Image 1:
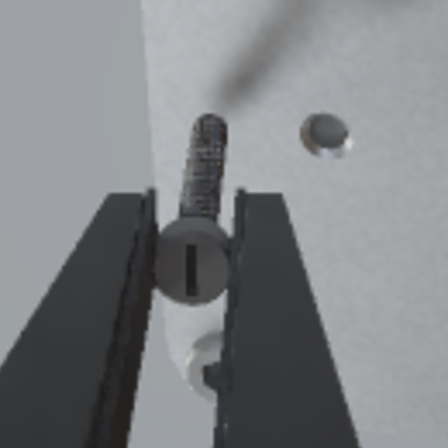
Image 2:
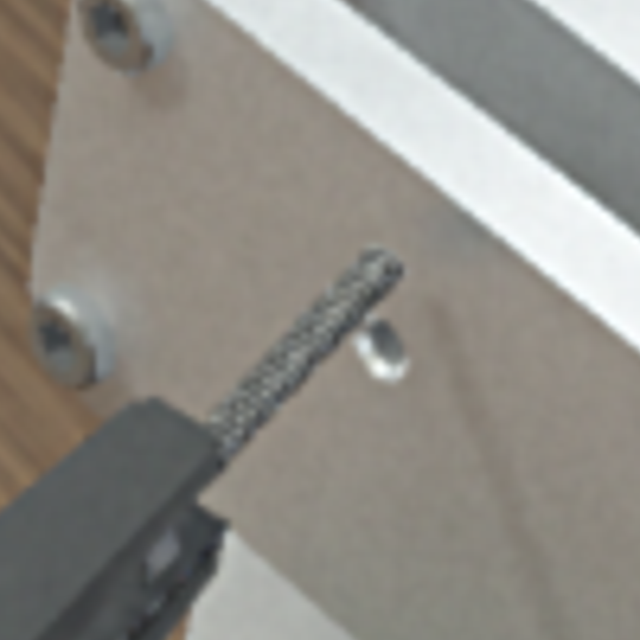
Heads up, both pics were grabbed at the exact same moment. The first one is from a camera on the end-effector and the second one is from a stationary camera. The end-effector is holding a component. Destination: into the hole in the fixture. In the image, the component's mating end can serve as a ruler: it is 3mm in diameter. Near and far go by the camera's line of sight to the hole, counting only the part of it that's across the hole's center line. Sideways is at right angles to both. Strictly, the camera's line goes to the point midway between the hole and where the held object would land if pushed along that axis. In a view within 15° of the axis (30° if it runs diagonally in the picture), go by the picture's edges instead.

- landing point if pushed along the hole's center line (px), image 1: (217, 116)
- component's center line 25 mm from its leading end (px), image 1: (192, 258)
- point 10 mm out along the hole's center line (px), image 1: (297, 203)
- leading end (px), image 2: (386, 260)

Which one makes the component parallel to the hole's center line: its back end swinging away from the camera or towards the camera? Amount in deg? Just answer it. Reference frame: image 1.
away, 15 degrees

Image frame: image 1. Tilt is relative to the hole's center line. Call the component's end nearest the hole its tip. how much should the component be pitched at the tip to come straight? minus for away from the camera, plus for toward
+15°
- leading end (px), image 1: (209, 129)
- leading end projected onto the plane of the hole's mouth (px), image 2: (412, 246)
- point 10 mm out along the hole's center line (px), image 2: (260, 410)

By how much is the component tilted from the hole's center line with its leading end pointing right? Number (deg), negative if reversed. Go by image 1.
-8

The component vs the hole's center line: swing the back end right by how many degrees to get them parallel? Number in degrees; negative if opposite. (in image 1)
-8
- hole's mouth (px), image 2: (380, 346)
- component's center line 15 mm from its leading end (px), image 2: (235, 421)
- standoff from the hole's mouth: 0.2 cm
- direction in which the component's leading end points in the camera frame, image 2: [0.67, -0.65, 0.37]
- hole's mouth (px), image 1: (326, 136)
